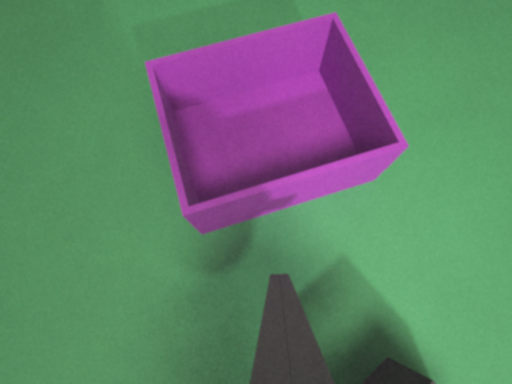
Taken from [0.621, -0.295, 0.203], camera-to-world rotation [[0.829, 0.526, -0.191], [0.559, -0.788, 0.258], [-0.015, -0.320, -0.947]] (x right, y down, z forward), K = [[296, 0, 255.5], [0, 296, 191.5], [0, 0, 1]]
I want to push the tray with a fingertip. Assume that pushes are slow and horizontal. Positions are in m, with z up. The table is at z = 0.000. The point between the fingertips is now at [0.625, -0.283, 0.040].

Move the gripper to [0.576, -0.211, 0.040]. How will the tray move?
It slides along with almost no turn.
